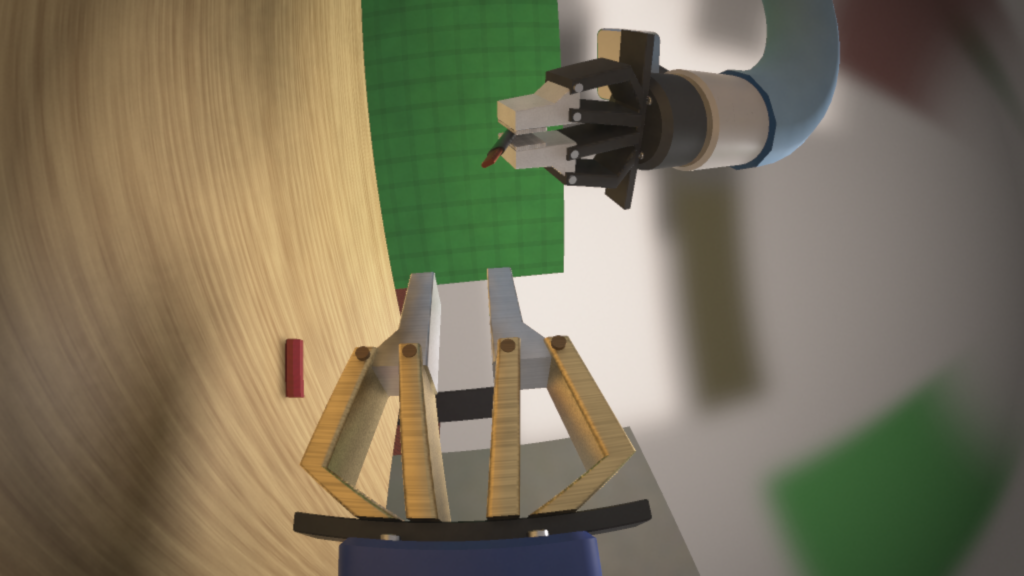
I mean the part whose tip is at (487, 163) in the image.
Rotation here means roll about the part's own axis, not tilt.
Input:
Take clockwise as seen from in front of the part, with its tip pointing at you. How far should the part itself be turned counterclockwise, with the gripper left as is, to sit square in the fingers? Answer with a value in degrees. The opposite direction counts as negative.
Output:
-30
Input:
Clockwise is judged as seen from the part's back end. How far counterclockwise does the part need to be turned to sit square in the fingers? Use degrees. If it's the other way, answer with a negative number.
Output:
30
